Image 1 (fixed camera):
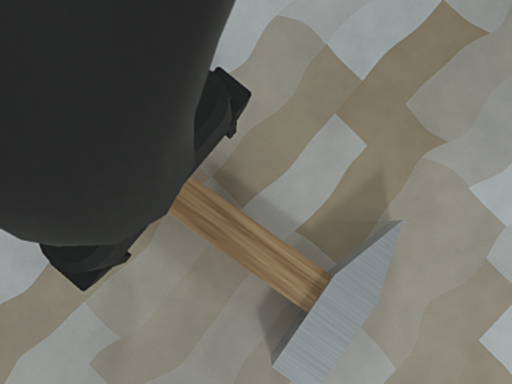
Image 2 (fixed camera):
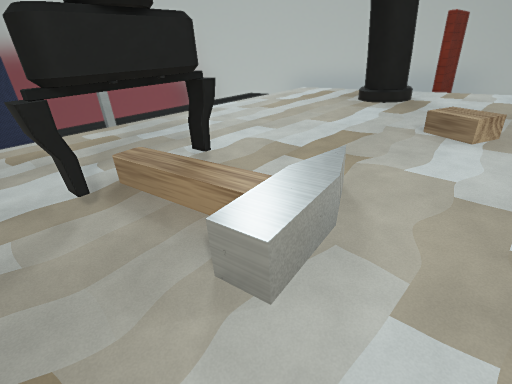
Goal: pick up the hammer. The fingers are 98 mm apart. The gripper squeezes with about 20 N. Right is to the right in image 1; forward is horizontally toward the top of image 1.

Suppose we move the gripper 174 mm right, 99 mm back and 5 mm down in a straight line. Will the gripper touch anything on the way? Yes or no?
Yes
